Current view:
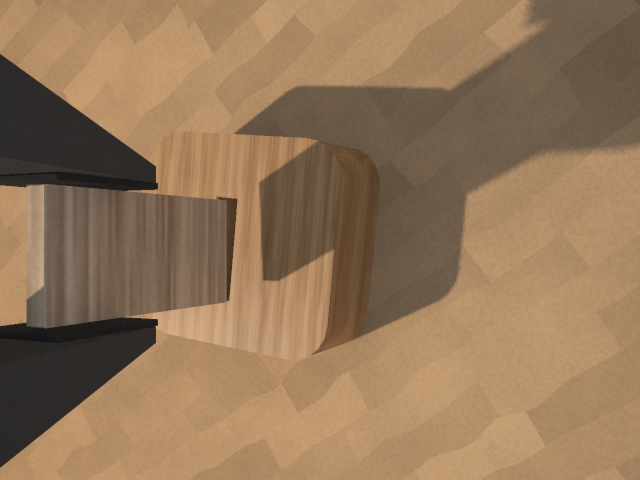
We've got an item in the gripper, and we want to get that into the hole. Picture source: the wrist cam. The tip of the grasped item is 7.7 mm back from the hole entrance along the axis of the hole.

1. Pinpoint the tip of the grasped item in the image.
(219, 251)
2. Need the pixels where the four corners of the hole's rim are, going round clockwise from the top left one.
(217, 196), (237, 198), (228, 300), (209, 297)
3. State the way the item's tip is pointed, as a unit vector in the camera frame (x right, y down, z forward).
[0.43, 0.00, 0.90]
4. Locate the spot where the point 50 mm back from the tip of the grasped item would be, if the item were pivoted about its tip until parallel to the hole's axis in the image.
(30, 263)
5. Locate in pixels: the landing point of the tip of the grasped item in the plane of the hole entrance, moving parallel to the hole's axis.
(238, 249)
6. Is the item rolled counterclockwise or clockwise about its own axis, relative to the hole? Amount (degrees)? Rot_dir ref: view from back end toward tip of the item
Counterclockwise, 6°
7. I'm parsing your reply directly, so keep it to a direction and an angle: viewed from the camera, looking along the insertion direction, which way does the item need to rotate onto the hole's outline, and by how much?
clockwise 6°
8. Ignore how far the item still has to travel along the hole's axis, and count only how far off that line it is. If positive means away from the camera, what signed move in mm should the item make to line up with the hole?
+4.2 mm
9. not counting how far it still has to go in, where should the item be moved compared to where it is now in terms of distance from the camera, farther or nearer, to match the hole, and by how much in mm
farther, 4.2 mm
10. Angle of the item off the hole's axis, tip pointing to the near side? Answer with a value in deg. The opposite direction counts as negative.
-1
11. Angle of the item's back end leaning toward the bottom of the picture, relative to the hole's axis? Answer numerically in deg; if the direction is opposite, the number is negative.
-1
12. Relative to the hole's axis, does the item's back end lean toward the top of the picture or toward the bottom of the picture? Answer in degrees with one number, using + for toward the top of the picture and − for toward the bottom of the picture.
1
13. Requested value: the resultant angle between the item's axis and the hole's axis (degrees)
2°
